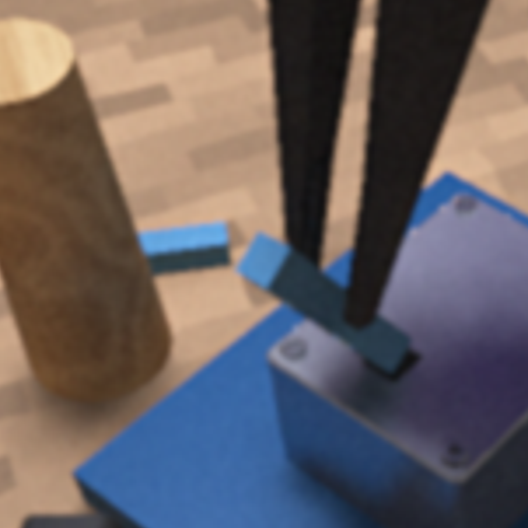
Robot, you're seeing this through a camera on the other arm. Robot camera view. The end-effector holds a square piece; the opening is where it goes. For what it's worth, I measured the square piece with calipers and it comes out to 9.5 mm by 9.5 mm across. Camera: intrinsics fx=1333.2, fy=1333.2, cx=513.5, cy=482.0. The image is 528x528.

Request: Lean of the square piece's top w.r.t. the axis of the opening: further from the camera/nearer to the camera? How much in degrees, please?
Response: nearer, 17 degrees

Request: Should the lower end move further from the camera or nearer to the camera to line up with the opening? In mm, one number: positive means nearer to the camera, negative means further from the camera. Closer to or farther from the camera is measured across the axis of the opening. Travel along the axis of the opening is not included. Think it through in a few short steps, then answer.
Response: Lower end at (387, 348), opening at (392, 359)
Gap along the axis ≈ 3.2 mm
Pushed straight in, it lands at (388, 357)
Its miss has a component of 2.1 px further from the camera
Scale that way ≈ 3.2 px/mm
Offset = 2.1 / 3.2 = 0.7 mm
Final answer: +0.7

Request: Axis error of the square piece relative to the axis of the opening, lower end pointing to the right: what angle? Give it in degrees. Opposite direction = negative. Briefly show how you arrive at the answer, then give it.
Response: Lower end at (387, 348)
50 mm back along its center line: (267, 263)
If it were straight, that would be at (375, 183)
The difference has a component of 112.5 px to the left
At about 4.98 px/mm, that's 112.5 / 4.98 = 22.6 mm
Its top leans asin(22.6 / 50) = 27° that way, so its lower end points to the right
Final answer: +27
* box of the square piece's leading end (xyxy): [363, 322, 412, 373]
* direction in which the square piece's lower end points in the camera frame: [0.40, 0.25, 0.88]
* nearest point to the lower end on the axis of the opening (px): (391, 349)
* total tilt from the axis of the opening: 32 degrees
